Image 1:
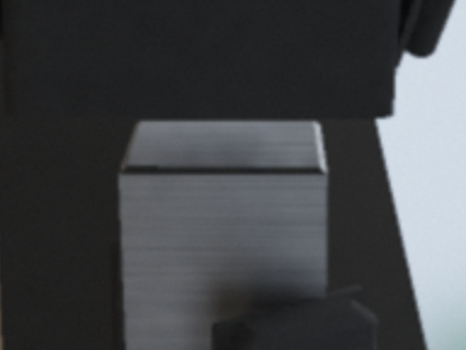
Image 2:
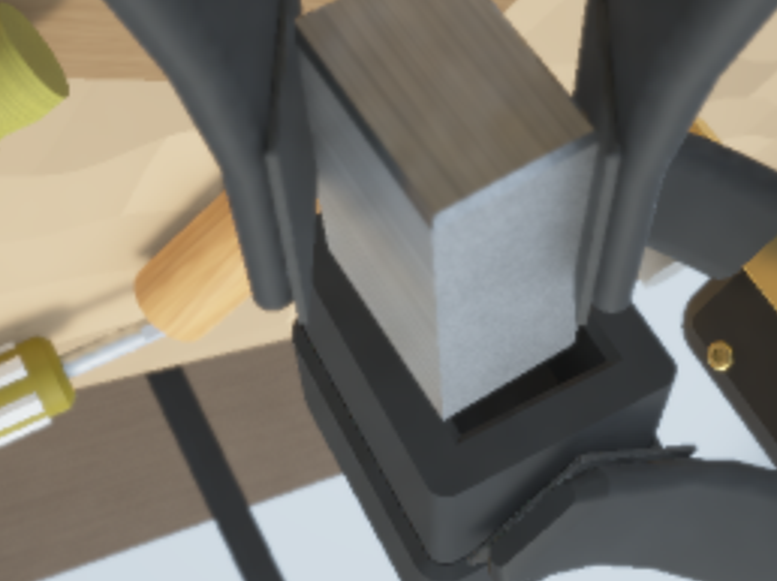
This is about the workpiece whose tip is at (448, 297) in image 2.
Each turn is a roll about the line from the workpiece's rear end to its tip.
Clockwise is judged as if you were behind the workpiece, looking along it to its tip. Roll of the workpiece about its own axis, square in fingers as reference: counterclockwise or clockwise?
counterclockwise
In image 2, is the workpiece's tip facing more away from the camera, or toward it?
away
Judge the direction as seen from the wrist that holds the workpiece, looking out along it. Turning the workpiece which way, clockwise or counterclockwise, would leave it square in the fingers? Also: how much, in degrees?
32° clockwise
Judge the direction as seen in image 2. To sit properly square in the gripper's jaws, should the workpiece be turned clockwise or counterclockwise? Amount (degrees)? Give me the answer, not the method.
32° clockwise
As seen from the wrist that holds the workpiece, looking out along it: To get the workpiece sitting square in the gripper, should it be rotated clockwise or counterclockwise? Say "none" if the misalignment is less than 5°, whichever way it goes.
clockwise
